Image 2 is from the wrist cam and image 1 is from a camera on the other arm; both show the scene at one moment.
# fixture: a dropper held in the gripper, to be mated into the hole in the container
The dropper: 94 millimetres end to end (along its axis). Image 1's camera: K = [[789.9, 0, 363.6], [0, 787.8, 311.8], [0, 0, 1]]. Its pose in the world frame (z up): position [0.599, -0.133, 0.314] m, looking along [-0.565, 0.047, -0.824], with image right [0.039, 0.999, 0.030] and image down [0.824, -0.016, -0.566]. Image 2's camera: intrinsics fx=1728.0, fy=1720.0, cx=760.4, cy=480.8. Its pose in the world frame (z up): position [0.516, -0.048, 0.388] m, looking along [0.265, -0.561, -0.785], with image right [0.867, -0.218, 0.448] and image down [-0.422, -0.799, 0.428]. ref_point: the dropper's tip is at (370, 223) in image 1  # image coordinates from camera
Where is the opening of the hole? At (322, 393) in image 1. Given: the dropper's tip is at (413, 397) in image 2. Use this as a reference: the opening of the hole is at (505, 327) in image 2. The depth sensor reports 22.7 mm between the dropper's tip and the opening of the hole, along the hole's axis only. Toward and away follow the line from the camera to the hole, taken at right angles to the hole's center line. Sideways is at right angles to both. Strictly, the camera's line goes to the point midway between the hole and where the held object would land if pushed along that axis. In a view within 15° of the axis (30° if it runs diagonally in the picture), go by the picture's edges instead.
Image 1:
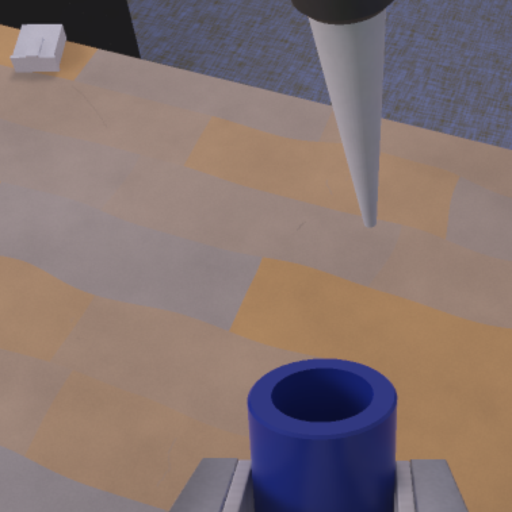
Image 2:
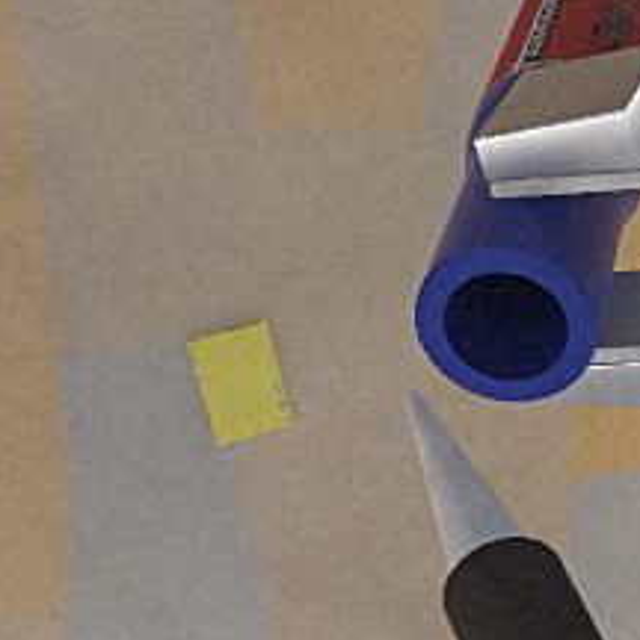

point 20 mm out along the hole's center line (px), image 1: (319, 254)
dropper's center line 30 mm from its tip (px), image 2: (500, 581)
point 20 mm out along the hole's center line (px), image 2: (473, 429)
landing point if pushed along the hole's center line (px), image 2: (456, 282)
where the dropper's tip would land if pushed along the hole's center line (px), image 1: (368, 379)

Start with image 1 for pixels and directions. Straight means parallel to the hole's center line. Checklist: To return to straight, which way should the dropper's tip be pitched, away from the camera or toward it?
The tip should be pitched 25° toward the camera.

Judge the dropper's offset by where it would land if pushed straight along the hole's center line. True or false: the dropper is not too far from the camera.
False

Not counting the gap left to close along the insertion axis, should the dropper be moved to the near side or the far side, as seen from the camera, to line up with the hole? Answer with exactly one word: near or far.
near

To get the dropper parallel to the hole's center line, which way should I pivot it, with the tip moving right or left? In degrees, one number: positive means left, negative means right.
6
